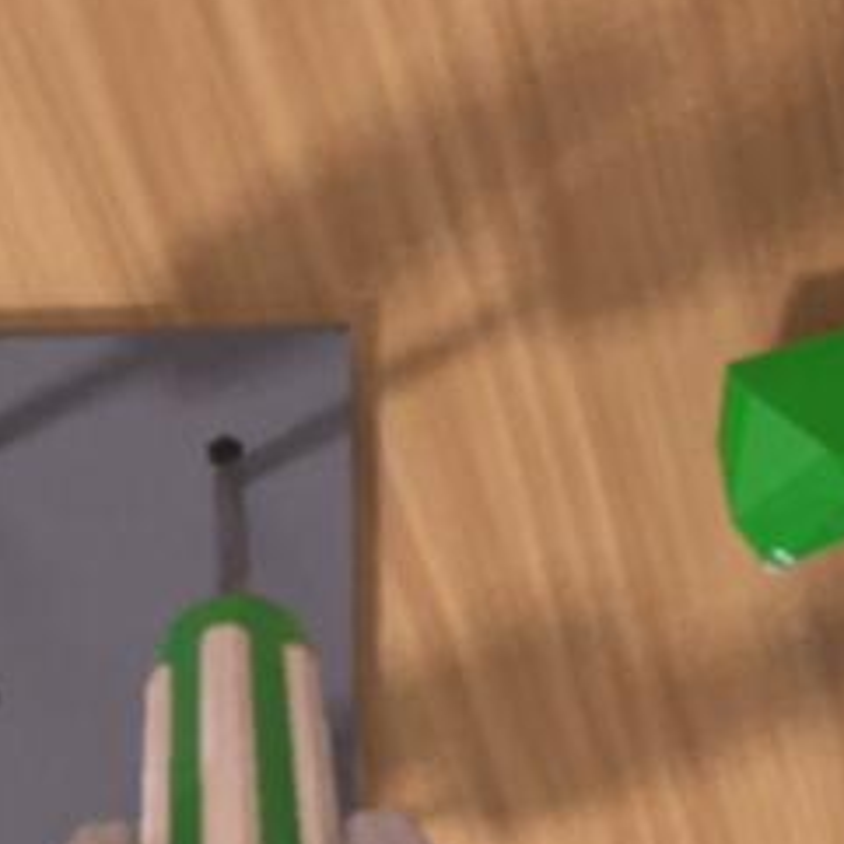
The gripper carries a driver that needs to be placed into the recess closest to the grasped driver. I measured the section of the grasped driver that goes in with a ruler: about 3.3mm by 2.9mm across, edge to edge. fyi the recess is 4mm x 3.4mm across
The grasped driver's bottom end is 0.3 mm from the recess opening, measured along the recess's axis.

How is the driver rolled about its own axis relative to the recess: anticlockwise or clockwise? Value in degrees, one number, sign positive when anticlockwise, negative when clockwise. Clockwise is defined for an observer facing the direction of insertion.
0
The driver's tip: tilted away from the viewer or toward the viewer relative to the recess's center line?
away
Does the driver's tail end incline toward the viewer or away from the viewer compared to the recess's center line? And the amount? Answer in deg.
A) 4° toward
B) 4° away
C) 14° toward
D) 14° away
A
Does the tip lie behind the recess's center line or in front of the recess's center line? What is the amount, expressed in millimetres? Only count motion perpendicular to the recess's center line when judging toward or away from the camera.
behind, 2.7 mm
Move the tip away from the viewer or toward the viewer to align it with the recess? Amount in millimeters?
toward, 2.7 mm
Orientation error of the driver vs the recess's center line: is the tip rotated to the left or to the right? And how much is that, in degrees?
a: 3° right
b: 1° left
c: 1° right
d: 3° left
d
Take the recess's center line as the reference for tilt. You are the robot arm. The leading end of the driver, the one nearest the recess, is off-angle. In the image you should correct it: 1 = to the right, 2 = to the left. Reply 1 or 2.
1
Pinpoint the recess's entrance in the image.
x=226, y=453
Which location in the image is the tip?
x=227, y=480
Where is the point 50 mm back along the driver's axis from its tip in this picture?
x=238, y=727
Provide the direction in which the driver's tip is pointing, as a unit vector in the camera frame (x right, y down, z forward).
[-0.03, -0.52, 0.85]
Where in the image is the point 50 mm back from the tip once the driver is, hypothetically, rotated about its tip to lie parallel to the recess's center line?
x=200, y=766
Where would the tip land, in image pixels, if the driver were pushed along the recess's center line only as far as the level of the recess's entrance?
x=227, y=479
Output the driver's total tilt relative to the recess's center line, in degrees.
5°
